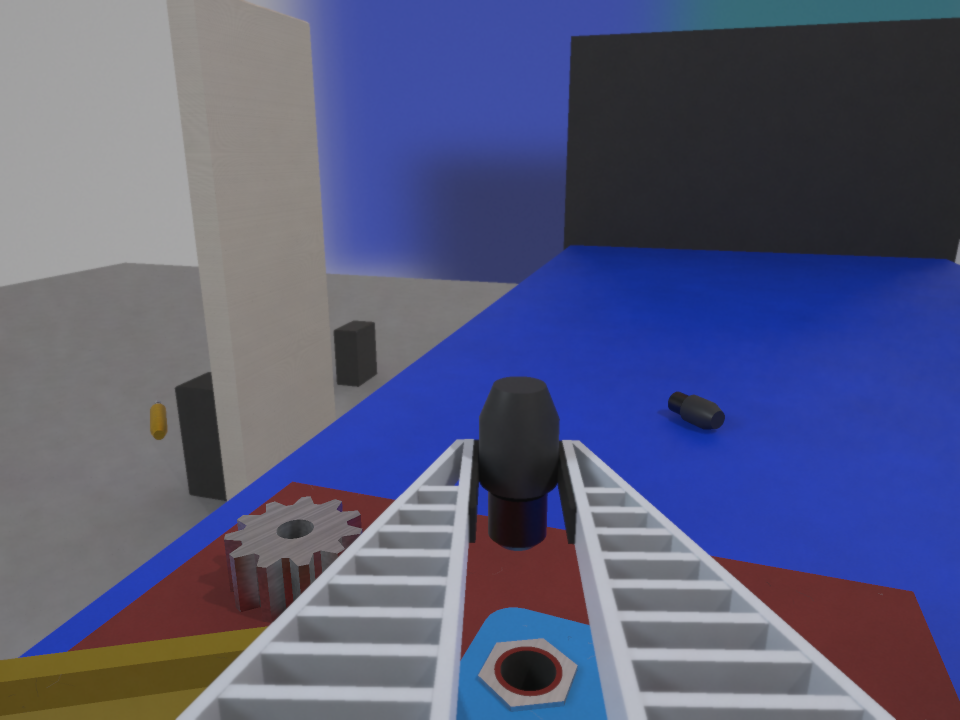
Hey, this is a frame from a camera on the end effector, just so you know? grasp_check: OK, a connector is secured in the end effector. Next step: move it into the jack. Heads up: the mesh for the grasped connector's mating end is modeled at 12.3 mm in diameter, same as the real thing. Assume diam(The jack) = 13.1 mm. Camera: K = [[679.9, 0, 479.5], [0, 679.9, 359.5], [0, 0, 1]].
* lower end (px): [517, 539]
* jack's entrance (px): [528, 670]
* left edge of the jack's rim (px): [500, 668]
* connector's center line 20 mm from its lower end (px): [518, 452]
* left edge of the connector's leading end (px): [496, 538]
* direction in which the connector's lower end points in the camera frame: [0.00, 0.96, 0.29]
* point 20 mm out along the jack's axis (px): [530, 596]
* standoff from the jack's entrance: 37.5 mm
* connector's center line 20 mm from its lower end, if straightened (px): [518, 452]
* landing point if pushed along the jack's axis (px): [514, 685]

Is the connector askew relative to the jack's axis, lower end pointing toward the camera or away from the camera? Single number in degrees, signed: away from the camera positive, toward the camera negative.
0

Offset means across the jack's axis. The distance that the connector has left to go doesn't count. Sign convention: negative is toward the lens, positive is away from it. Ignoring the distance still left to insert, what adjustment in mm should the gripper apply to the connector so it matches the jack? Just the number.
4.9

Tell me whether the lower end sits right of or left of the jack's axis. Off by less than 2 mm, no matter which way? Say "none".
left

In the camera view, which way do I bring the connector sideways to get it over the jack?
To the right
